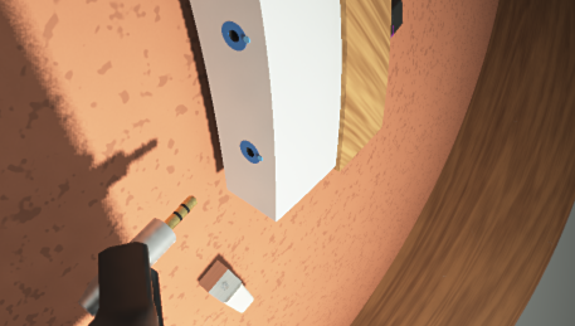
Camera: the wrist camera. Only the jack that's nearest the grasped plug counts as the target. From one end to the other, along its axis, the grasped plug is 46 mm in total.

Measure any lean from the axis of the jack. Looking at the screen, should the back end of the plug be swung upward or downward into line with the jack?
upward
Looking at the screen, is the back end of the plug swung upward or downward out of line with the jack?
downward
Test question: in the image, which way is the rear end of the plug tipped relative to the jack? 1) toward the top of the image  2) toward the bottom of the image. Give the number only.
2
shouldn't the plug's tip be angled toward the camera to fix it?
yes
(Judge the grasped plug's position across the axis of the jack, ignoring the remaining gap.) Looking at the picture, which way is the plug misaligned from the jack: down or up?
Down
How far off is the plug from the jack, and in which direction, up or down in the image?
0.9 mm down
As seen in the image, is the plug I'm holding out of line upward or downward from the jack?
downward
